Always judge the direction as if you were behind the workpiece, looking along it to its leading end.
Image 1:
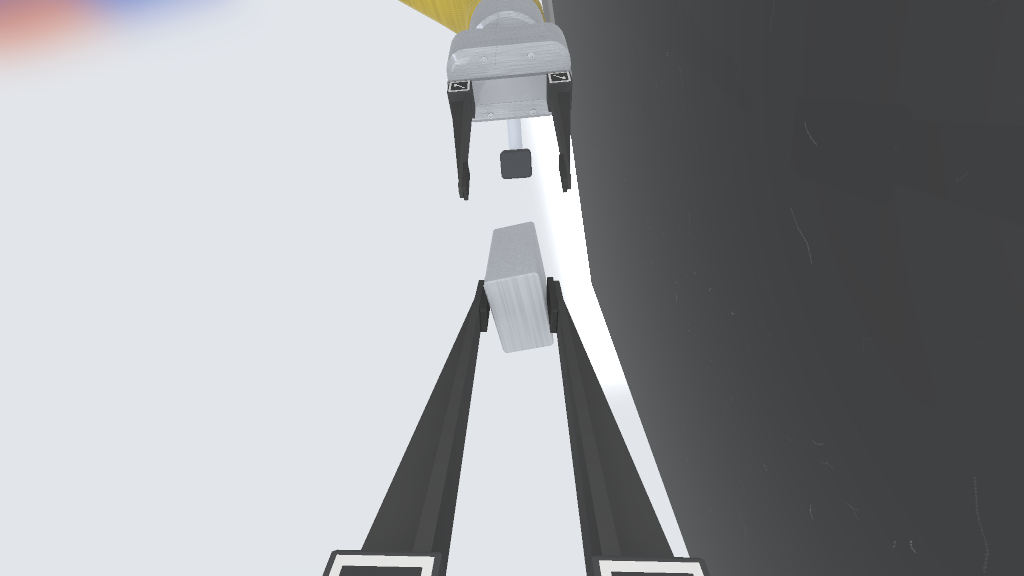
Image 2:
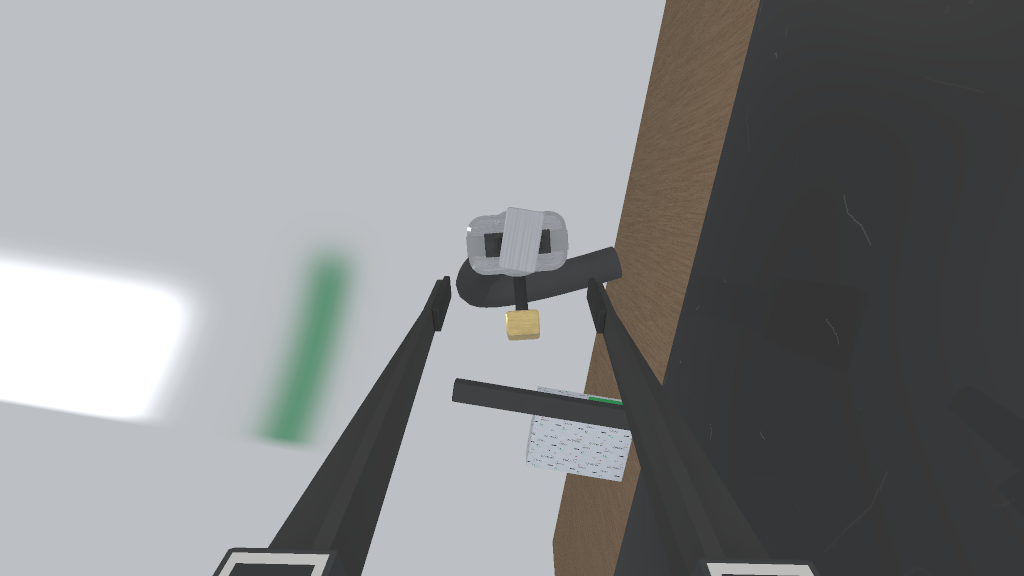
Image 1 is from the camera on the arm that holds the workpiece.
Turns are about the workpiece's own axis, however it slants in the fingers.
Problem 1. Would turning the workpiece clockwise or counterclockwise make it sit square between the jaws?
Clockwise
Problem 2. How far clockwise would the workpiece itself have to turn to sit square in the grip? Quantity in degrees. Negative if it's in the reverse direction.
+13
